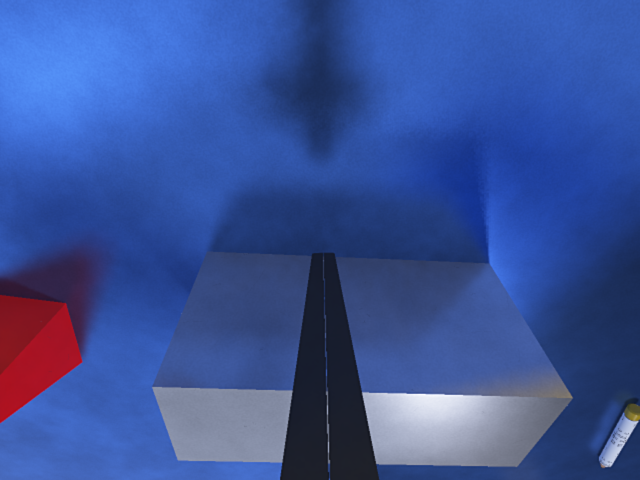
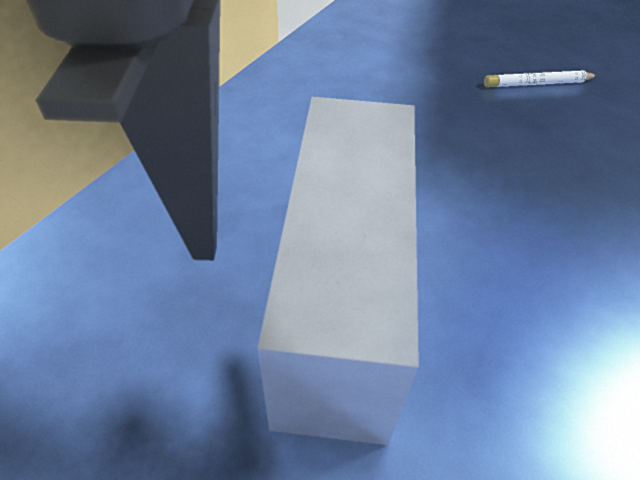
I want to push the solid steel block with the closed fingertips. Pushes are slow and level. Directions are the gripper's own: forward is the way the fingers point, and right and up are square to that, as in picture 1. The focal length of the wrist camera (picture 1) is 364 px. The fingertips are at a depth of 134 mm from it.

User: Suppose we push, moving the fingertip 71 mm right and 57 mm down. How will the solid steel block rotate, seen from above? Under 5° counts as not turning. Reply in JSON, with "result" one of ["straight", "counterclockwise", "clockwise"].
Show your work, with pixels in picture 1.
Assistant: The push goes from (323, 261) to (481, 355).
In picture 1, it goes mostly right.
The center of mass is at (350, 351). Projected to the push's height, it's at (352, 372).
The push's line passes above the center of mass.
Pushing right, above the center of mass, turns it clockwise.
Answer: {"result": "clockwise"}

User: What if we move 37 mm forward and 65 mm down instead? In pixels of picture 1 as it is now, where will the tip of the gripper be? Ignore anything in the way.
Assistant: (324, 311)

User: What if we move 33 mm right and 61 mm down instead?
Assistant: (396, 362)

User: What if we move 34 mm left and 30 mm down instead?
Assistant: (242, 319)
